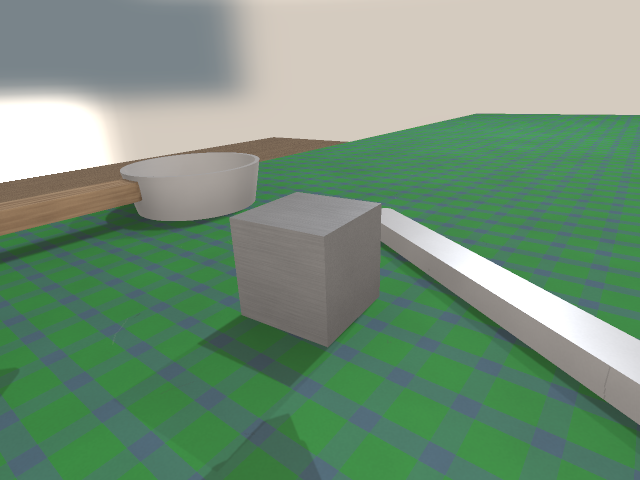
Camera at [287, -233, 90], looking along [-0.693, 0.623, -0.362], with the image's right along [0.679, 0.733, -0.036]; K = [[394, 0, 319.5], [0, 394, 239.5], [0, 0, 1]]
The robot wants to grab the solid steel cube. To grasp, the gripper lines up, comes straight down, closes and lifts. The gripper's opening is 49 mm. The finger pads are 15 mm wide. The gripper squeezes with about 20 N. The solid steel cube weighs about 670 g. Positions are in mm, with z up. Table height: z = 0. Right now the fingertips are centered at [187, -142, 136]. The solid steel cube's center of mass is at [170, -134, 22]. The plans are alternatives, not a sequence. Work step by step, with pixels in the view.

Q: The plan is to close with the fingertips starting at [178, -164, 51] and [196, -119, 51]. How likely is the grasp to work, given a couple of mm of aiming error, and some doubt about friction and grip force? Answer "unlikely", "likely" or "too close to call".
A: Open fingertips: [254, 215] and [382, 197]
Their height above the table: 51 mm
Way in: clear.
Between the pads: nothing. They close 7 mm short of it.
Answer: unlikely

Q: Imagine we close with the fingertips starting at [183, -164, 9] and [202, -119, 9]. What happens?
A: Open fingertips: [275, 326] and [392, 298]
Their height above the table: 9 mm
Way in: clear.
The fingers overlap it by 35 mm from their tips.
They meet a corner or a slope.
That's too steep for friction to hold.
Answer: It slips out as the fingers close.
